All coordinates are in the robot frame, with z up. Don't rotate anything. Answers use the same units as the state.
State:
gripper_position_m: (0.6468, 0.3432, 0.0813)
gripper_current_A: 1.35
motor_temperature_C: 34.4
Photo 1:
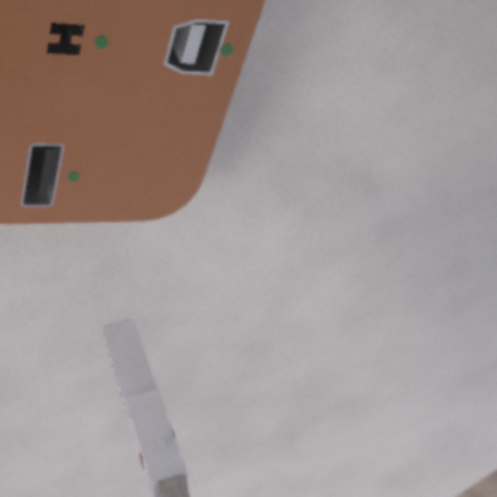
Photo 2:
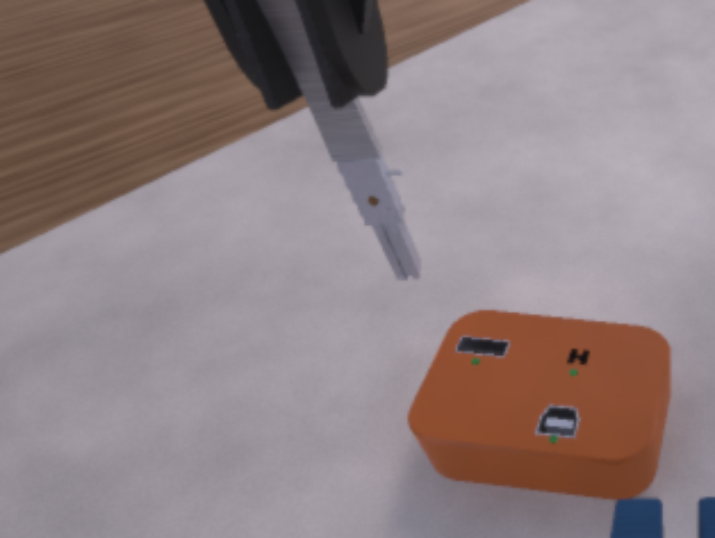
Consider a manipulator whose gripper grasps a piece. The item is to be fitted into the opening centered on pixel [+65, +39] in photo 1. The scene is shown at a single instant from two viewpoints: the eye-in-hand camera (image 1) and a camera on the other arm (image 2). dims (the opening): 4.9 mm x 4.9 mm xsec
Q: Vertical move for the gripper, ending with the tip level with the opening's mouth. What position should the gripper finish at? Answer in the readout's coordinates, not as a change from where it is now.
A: (0.6468, 0.3432, 0.0532)
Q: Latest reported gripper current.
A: 1.35 A
